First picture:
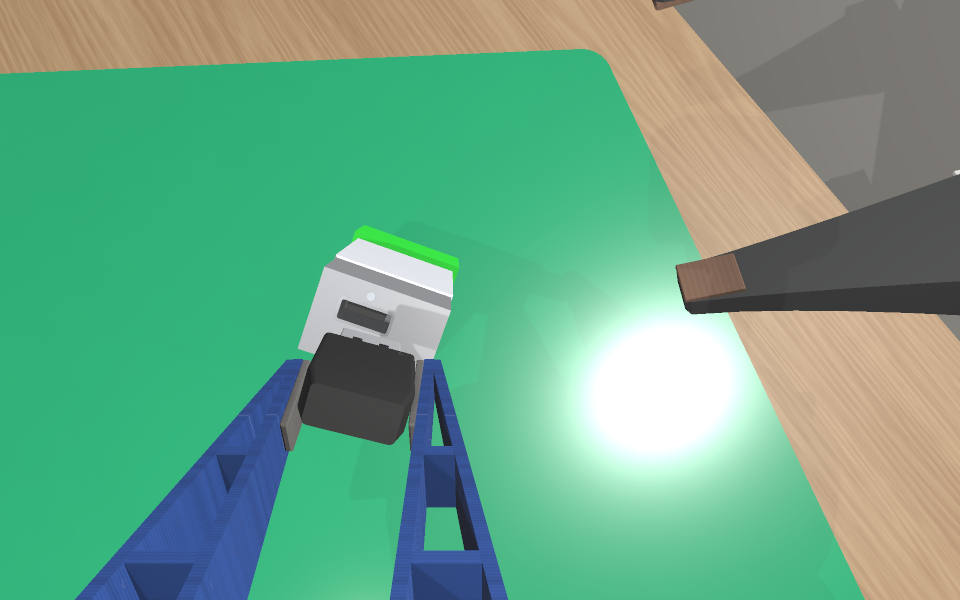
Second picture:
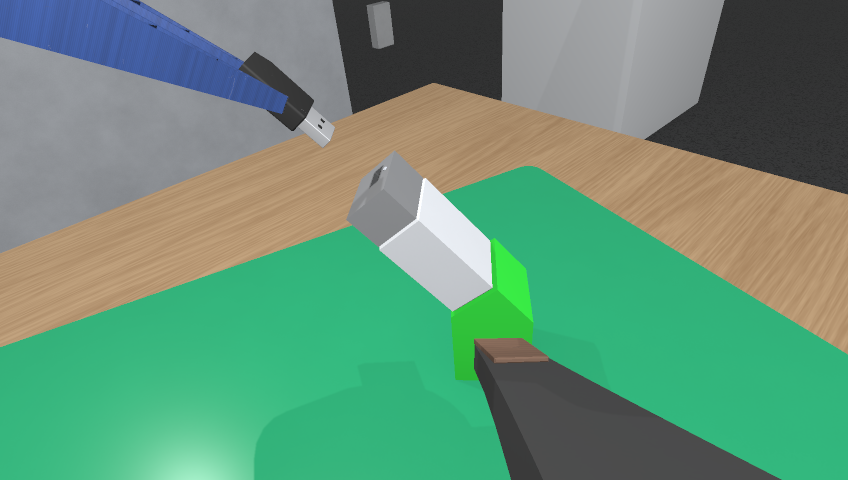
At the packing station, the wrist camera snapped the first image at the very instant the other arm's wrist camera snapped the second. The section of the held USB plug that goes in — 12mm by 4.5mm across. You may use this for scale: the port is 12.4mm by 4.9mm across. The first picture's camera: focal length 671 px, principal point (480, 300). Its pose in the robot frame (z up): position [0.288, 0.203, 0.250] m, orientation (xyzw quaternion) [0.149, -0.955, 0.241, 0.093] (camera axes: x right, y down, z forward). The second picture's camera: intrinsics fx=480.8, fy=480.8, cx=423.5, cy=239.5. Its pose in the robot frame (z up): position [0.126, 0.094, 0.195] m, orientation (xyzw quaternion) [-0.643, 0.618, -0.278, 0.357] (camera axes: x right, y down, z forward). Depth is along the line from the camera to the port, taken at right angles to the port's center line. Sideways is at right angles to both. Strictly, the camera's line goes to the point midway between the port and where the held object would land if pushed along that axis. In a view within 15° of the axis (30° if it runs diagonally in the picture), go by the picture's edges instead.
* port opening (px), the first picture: (364, 316)
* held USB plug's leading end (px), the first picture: (369, 345)
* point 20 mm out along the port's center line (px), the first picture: (352, 336)
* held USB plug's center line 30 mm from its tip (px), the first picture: (357, 396)
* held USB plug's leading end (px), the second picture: (329, 137)
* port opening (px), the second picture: (376, 176)
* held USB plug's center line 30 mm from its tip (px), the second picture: (263, 80)
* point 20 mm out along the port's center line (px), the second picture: (339, 142)
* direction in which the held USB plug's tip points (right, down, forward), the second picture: [0.69, 0.58, 0.43]
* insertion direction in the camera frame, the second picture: [0.69, 0.61, 0.39]
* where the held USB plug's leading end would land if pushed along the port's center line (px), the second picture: (375, 180)
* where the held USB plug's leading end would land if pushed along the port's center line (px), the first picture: (381, 319)

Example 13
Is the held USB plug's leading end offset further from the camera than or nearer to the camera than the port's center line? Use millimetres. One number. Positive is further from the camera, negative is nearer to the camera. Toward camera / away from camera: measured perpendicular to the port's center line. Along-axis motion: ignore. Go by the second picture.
-4

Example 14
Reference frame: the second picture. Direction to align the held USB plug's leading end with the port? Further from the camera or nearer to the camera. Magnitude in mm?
further, 4 mm

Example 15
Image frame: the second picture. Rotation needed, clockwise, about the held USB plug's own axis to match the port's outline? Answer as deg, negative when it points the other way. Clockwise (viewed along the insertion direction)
+3

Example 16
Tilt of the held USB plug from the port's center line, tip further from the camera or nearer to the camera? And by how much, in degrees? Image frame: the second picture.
further, 3 degrees

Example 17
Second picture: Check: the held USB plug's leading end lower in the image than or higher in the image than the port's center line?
lower

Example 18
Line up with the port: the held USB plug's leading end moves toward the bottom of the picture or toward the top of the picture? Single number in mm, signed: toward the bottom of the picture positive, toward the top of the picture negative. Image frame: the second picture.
-1

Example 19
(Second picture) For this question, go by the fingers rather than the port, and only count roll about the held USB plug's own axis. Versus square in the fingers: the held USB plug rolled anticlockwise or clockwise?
clockwise

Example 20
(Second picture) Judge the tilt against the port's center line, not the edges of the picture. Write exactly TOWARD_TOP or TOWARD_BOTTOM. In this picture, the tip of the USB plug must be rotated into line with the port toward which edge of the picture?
TOWARD_BOTTOM

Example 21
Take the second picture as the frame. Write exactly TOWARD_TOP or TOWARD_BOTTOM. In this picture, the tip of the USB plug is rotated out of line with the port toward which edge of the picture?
TOWARD_TOP
